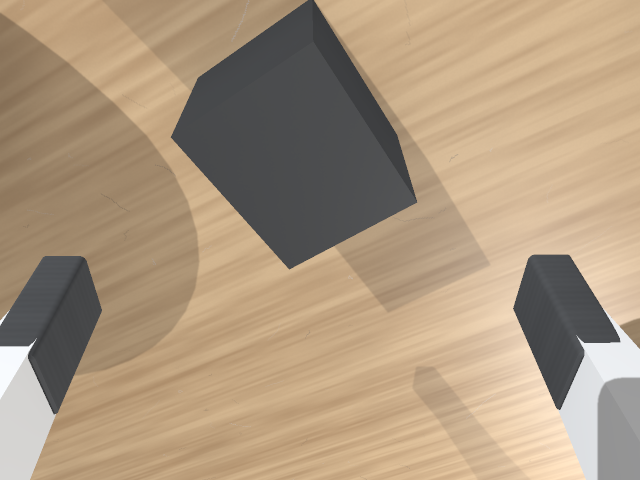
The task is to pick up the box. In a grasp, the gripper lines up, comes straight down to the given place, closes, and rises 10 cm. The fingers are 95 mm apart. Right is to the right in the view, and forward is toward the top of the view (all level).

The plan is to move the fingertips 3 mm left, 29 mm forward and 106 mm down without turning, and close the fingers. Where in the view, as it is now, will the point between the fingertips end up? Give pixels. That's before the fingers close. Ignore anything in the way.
(298, 21)

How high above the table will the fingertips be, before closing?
18 mm

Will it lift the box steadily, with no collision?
No

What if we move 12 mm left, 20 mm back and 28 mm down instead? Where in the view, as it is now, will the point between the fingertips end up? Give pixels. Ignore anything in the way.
(269, 272)

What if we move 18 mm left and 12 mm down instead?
(232, 251)
